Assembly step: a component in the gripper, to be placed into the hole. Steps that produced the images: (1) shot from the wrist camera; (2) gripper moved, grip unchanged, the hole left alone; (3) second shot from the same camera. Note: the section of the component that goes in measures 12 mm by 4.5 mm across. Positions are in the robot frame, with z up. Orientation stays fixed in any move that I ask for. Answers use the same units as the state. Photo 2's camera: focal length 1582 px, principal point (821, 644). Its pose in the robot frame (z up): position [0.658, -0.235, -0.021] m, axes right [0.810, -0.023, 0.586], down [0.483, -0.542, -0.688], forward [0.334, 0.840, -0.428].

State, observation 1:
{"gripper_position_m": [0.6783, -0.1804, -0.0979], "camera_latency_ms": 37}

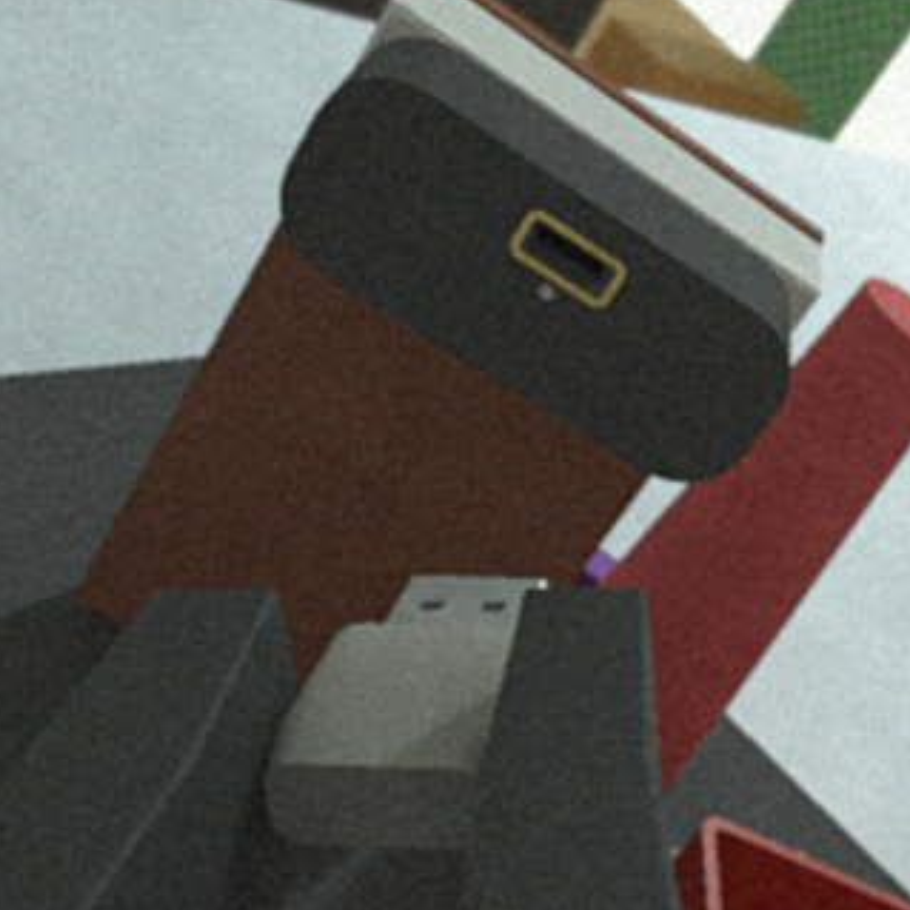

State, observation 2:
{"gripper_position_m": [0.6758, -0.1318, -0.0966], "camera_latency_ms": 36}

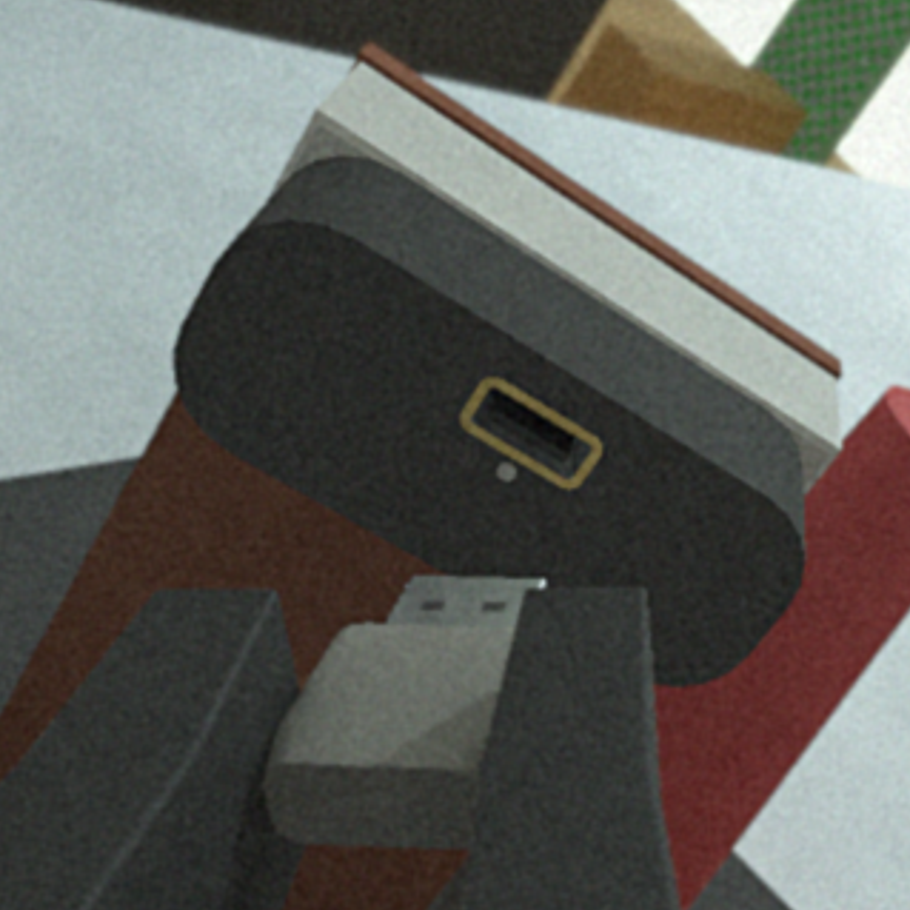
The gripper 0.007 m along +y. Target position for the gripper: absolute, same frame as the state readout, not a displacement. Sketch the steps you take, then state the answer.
Now at [0.6758, -0.1318, -0.0966]
Move by [0.0000, 0.0070, 0.0000]
x: 0.6758 + 0.0000 = 0.6758
y: -0.1318 + 0.0070 = -0.1248
z: -0.0966 + 0.0000 = -0.0966
Answer: [0.6758, -0.1248, -0.0966]
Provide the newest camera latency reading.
36 ms
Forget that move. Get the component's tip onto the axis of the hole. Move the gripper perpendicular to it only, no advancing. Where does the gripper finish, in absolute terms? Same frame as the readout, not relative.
[0.6758, -0.1318, -0.0966]
